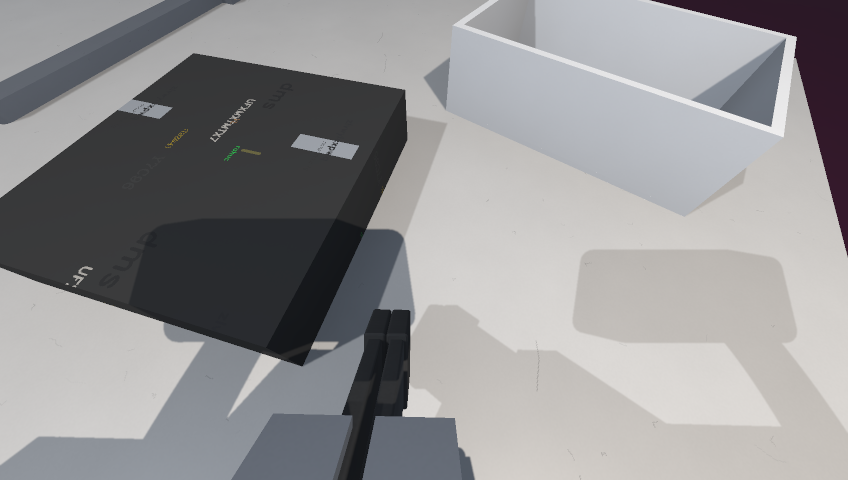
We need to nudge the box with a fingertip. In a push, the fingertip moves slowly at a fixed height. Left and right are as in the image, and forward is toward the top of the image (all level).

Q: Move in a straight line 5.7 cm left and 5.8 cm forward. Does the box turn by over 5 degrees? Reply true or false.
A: false
